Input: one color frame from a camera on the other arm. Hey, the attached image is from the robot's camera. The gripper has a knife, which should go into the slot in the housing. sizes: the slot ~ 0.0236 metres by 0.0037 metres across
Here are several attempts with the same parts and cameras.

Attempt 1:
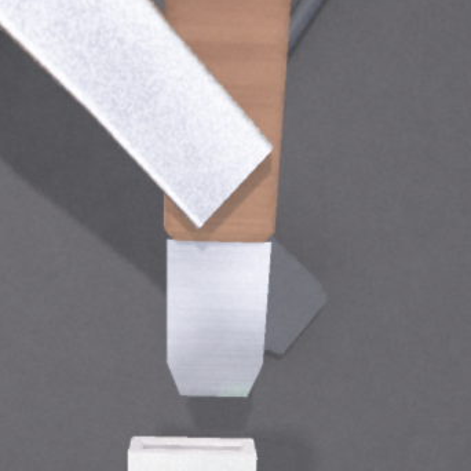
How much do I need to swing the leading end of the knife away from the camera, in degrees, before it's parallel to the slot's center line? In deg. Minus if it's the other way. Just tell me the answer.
0
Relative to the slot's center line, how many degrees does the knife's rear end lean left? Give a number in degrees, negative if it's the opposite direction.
0
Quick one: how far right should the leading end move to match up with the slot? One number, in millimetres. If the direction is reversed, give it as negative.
-5
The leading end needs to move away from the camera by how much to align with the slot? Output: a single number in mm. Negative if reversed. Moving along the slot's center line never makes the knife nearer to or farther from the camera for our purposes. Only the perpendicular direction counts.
0
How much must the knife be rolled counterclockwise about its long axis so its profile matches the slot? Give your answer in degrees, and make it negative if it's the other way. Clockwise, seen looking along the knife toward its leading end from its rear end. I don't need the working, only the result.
0
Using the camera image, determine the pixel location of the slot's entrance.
(192, 445)

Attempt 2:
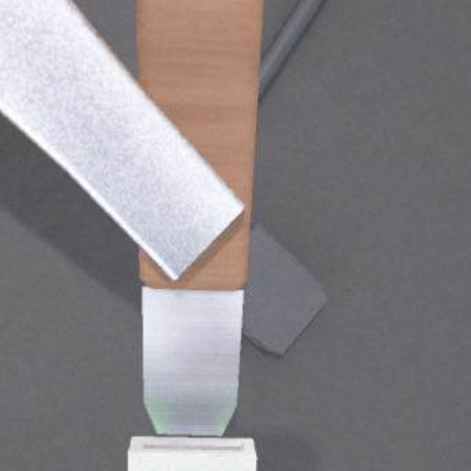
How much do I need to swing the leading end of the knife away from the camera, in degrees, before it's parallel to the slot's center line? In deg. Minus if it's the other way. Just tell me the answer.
0
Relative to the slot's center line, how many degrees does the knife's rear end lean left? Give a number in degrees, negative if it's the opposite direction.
0
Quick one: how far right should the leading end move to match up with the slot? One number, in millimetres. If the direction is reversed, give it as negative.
1
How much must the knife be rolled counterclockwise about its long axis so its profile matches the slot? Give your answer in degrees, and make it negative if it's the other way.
0
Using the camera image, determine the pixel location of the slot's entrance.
(192, 445)

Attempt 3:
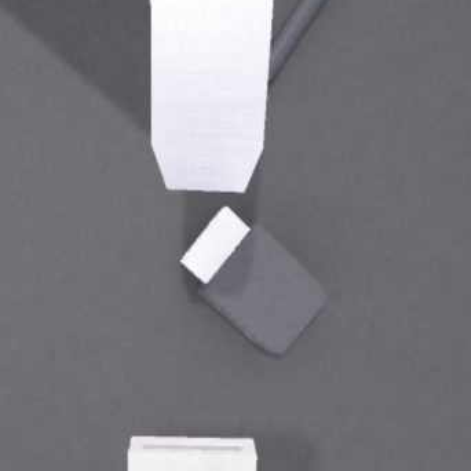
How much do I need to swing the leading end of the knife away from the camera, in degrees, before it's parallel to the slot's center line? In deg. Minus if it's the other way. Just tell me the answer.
0
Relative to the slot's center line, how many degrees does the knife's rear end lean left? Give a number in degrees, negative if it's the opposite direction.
-1
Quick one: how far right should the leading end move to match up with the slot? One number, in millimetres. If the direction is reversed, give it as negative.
-2
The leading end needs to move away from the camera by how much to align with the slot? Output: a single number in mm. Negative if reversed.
1
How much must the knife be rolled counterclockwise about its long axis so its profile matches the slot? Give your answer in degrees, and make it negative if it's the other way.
0
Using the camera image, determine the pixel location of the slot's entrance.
(192, 445)

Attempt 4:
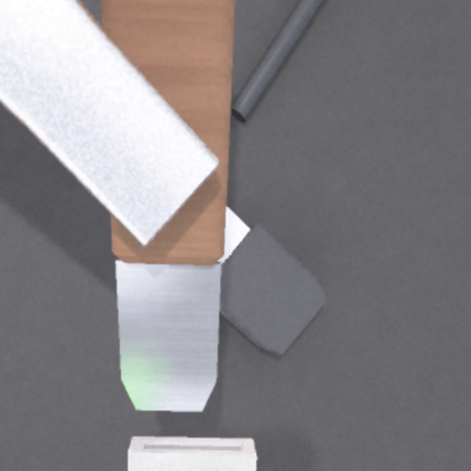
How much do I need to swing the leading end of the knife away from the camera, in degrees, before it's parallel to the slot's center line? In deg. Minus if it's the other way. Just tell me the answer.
-6
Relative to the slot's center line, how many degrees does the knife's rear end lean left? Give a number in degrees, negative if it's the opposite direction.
0
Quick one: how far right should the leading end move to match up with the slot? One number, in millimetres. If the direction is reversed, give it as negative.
6
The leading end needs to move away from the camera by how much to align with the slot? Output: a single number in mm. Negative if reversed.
0
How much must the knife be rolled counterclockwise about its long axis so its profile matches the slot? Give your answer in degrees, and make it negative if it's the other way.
0
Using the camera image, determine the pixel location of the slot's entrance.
(192, 445)

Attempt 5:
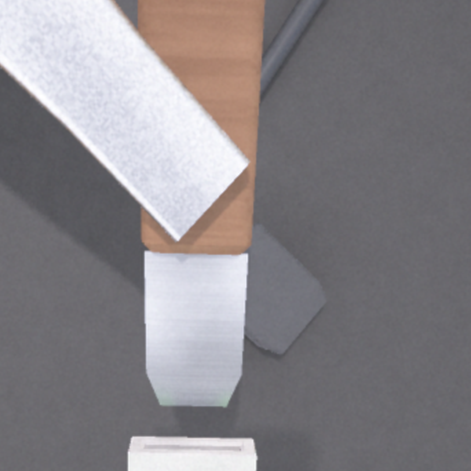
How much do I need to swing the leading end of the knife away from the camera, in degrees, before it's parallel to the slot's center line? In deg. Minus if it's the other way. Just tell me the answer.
0
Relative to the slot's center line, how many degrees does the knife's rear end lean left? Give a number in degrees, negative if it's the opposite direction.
0
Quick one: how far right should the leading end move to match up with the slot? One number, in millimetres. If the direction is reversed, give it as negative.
0
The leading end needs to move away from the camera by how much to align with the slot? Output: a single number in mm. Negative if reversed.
0
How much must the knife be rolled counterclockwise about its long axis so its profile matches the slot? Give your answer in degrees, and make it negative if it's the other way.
0
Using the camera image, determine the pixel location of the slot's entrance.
(192, 445)

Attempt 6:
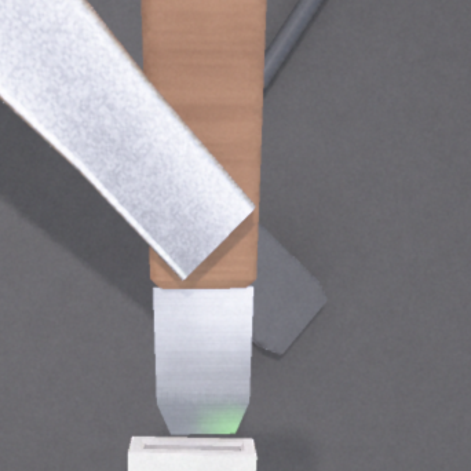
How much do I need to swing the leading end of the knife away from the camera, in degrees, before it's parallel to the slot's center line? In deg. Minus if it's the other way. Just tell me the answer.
1
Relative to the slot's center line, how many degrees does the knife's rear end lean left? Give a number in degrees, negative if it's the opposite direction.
1
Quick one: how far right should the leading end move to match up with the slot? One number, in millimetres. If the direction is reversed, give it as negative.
-2
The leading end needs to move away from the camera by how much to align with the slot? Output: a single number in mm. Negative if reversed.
0
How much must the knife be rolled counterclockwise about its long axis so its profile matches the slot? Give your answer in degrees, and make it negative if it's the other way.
-3
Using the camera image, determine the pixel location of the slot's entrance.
(192, 445)

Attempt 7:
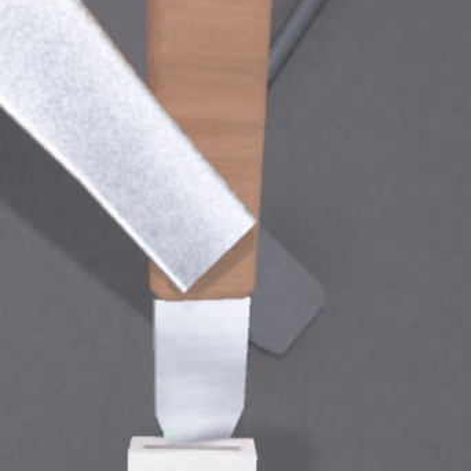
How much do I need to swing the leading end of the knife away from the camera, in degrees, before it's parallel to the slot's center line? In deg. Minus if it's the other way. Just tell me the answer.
0
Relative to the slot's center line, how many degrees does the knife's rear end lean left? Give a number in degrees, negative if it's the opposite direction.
0
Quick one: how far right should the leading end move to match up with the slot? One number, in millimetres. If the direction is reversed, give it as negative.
-2
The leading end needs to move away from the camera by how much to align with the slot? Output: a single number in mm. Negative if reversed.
-1
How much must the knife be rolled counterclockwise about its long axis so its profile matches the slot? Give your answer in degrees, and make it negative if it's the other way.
-18
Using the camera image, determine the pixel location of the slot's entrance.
(192, 445)

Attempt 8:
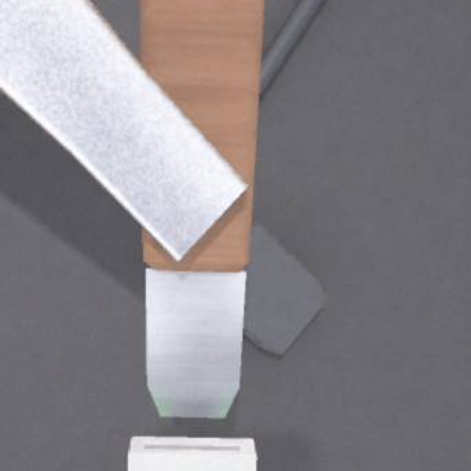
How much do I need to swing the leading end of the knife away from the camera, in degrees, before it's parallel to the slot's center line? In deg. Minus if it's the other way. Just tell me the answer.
0
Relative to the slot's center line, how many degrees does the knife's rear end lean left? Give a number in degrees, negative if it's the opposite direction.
0
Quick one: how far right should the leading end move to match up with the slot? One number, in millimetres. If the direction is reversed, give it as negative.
0
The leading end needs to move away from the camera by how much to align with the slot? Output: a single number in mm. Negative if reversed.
-3
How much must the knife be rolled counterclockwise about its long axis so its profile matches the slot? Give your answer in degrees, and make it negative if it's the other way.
0
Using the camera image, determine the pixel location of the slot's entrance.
(192, 445)
